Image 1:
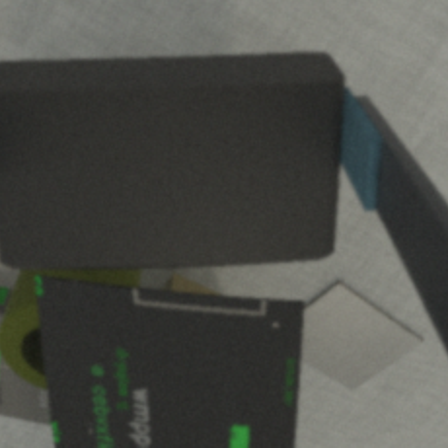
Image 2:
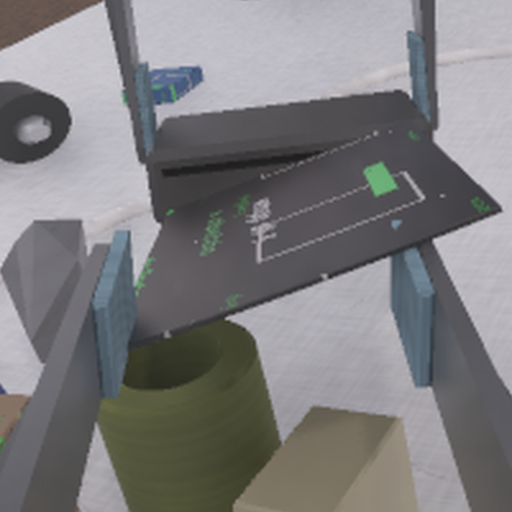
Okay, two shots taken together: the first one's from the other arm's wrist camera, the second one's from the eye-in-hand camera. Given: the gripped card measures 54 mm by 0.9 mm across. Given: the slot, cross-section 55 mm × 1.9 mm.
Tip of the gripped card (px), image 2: (289, 167)

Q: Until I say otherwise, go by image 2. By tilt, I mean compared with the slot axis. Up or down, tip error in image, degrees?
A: Down 5°

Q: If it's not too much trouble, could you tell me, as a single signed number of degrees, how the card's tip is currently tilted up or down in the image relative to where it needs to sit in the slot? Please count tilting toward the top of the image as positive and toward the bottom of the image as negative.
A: -5°
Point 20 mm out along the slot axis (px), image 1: (166, 341)
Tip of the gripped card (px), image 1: (164, 290)

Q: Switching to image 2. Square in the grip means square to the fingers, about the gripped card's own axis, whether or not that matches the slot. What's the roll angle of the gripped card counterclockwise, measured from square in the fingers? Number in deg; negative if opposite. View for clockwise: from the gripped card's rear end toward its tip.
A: 19
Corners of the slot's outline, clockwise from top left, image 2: (163, 169), (412, 139), (412, 148), (164, 177)

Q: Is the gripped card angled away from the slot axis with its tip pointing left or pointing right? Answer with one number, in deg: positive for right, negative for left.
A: 1
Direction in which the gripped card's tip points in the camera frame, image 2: [0.00, -0.09, 1.00]
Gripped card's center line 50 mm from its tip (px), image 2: (295, 221)
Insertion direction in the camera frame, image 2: [-0.01, -0.17, 0.99]
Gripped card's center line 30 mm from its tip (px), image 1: (168, 408)
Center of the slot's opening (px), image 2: (288, 159)
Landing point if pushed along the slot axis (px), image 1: (163, 261)

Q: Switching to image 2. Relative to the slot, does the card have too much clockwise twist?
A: No.

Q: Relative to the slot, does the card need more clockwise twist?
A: Yes.
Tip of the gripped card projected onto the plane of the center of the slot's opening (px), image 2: (288, 158)
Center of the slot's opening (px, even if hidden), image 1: (164, 260)

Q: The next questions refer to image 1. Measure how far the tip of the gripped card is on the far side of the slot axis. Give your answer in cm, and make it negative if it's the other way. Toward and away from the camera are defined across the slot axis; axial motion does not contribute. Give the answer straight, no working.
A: 0.0
